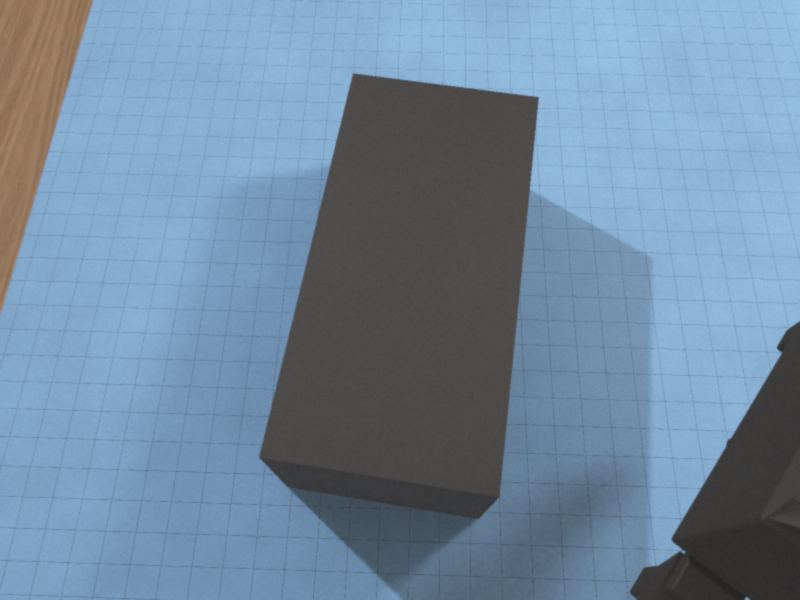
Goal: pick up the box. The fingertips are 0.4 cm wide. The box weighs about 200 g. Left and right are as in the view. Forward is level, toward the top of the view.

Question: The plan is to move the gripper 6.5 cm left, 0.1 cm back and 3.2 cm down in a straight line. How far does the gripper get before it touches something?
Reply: All the way
